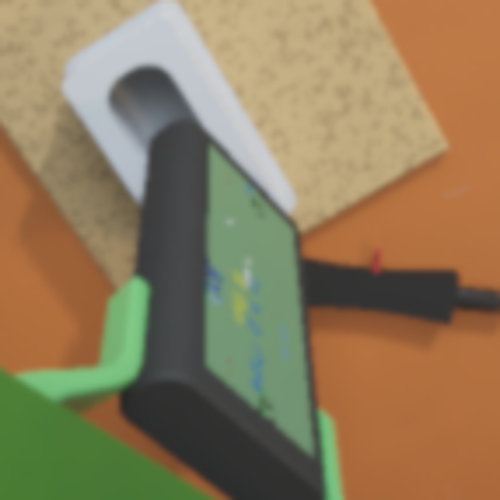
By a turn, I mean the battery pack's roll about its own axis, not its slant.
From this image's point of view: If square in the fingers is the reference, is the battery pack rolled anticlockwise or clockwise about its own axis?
Clockwise
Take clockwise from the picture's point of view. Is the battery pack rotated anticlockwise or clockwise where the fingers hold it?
Clockwise
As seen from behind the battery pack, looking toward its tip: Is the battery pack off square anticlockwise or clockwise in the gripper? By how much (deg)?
Clockwise, 5.9°
